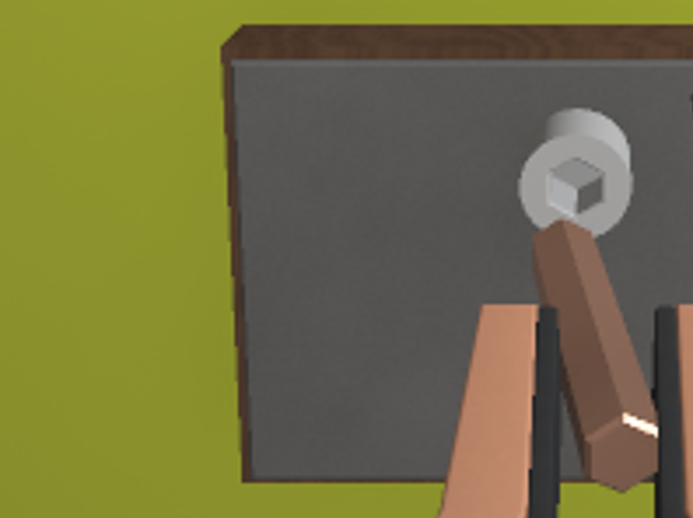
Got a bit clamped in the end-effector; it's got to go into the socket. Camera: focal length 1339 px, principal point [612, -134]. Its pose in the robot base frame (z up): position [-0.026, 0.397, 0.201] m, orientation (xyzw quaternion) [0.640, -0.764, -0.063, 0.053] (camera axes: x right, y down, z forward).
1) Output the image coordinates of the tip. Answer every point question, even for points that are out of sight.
[560, 247]
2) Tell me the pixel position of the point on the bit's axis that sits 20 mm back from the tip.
[591, 347]
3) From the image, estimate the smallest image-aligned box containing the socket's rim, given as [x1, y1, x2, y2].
[549, 160, 601, 214]
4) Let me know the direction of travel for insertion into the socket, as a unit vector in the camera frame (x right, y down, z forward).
[0.00, -0.16, 0.99]
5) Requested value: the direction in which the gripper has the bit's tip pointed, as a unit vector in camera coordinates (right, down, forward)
[-0.19, -0.22, 0.96]
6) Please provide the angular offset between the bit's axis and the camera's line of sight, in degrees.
30
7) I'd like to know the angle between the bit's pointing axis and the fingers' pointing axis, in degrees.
29
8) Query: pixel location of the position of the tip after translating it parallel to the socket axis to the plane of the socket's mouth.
[570, 133]
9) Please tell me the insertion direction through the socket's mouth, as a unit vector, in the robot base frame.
[0.00, 0.00, -1.00]
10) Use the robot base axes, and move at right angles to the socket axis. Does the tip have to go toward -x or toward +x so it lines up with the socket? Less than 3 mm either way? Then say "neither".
-x
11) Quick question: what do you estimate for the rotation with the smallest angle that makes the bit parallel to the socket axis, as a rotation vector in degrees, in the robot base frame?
[-10, 5, 0]
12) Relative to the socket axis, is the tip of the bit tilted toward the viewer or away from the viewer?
toward
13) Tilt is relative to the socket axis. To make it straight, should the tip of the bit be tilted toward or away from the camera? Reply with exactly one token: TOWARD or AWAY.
AWAY
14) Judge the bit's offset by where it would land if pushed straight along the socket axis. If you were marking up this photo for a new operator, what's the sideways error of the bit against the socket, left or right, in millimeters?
Left, 1.2 mm
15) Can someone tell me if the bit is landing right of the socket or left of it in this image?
It's landing left of it.
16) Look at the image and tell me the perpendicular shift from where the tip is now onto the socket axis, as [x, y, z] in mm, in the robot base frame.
[-8.0, 0.8, 0.0]
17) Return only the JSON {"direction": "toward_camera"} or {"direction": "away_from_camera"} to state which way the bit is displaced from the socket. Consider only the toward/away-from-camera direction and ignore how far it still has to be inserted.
{"direction": "toward_camera"}
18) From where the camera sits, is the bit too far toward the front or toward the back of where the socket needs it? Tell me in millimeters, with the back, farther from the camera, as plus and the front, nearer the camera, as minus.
-7.9 mm
